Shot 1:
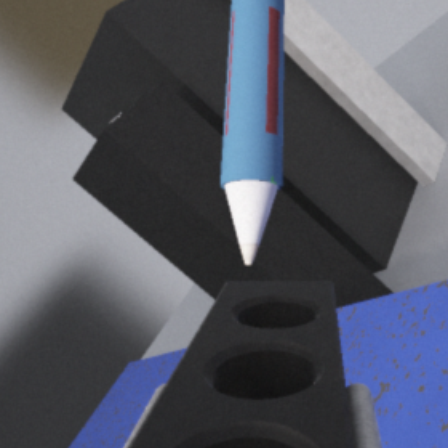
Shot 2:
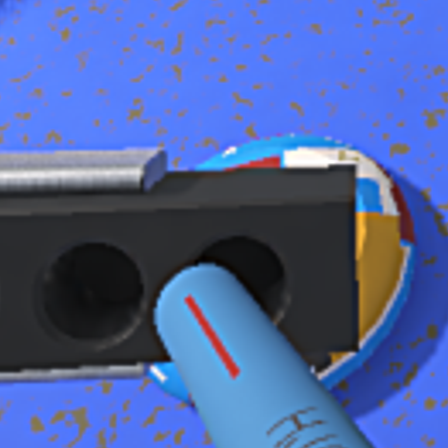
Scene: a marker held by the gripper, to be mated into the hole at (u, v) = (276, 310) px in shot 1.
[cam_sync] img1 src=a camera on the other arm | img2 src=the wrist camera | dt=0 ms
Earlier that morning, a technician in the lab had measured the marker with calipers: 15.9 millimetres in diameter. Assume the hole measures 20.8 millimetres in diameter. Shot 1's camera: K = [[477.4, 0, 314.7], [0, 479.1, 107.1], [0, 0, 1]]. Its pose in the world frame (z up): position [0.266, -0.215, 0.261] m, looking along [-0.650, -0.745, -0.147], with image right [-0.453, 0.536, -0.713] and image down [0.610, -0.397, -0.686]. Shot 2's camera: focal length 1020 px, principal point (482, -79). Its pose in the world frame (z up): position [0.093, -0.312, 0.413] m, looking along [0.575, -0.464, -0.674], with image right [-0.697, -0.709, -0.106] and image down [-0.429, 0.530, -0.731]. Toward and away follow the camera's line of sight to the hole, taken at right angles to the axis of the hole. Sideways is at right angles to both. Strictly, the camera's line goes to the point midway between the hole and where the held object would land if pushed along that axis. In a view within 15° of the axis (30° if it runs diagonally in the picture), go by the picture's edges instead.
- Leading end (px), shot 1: (248, 264)
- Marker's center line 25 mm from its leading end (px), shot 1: (252, 164)
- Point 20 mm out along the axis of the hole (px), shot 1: (277, 232)
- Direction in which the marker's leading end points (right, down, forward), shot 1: [0.01, 0.93, -0.38]
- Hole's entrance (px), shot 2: (236, 286)
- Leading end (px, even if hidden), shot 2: (182, 280)
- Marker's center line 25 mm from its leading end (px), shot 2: (206, 319)
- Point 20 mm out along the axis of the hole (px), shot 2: (224, 319)
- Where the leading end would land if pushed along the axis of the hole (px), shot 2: (193, 259)
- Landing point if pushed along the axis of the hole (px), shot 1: (248, 323)
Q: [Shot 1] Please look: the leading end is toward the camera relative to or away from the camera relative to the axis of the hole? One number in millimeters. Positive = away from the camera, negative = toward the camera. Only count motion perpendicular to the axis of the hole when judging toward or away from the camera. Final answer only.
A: -8
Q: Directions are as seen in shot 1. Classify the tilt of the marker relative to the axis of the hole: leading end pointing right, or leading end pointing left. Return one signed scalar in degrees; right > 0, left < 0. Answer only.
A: -1.2
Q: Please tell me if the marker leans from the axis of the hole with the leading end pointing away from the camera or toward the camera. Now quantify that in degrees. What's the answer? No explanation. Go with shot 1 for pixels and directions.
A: 19.0 deg toward
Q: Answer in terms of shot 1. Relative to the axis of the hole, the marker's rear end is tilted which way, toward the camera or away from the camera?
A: Away
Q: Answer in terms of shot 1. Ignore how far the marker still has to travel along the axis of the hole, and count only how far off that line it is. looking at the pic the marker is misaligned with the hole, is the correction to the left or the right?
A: to the right
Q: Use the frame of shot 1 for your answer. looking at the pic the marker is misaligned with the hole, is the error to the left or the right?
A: to the left
